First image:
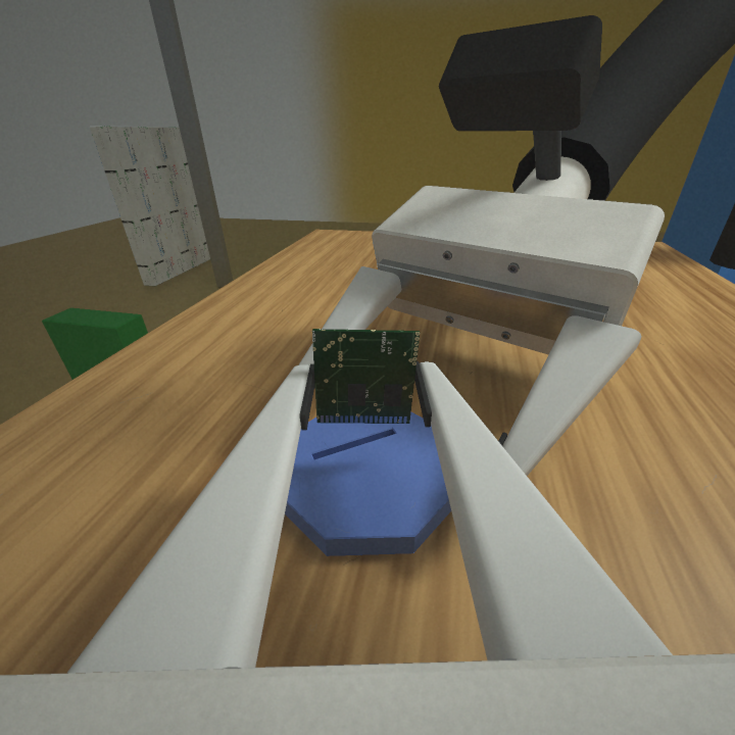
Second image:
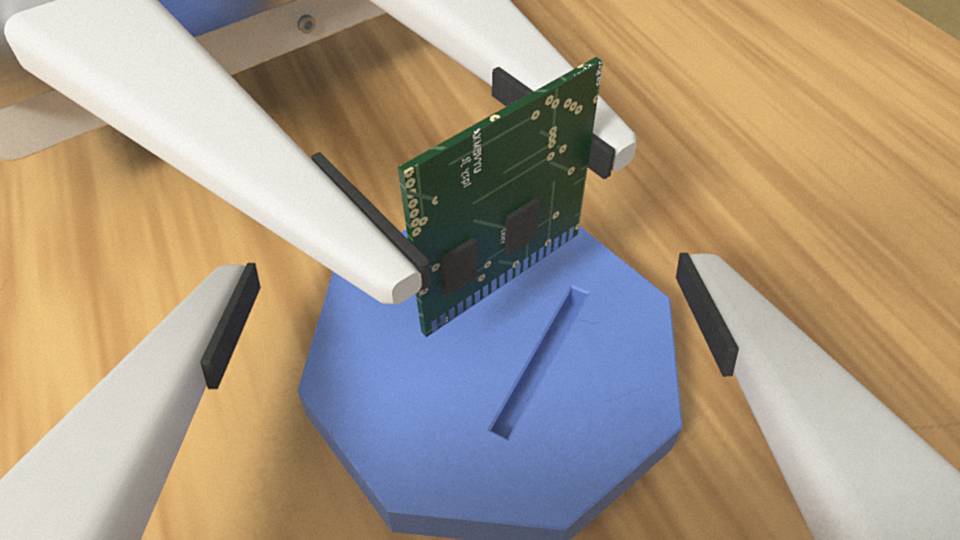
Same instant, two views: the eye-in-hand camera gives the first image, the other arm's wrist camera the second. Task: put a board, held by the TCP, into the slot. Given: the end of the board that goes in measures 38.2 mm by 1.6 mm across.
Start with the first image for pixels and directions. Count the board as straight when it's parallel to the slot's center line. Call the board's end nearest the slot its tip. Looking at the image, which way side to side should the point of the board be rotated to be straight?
Right

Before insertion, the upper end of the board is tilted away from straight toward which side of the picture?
Right

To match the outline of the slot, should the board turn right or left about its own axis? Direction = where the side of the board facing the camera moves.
right

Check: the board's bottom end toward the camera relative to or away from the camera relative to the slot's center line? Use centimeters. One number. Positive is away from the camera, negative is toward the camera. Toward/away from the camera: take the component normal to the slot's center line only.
-0.90

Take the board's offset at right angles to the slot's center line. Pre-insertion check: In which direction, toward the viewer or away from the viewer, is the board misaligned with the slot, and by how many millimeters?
Toward the viewer, 9.0 mm

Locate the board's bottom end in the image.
(363, 422)

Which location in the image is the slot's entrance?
(354, 442)

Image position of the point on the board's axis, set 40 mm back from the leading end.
(366, 335)

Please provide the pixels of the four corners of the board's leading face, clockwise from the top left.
(317, 420), (409, 421), (409, 424), (317, 423)

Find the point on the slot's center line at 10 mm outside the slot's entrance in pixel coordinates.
(354, 426)

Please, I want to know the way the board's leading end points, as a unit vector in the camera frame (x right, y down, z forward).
[-0.03, 0.85, 0.52]

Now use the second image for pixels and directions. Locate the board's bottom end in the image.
(503, 281)

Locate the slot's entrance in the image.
(542, 356)

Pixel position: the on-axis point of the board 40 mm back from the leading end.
(506, 120)

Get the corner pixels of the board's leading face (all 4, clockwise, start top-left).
(421, 332), (572, 230), (577, 235), (426, 338)

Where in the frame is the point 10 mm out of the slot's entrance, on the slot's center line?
(546, 328)

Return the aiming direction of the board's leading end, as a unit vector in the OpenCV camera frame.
[0.02, 0.61, 0.79]

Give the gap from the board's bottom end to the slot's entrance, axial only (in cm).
1.97 cm

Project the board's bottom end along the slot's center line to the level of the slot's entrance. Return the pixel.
(499, 339)

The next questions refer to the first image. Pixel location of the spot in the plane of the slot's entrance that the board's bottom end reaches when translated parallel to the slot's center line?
(364, 456)

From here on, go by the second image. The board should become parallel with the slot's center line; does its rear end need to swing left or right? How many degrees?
right, 1°
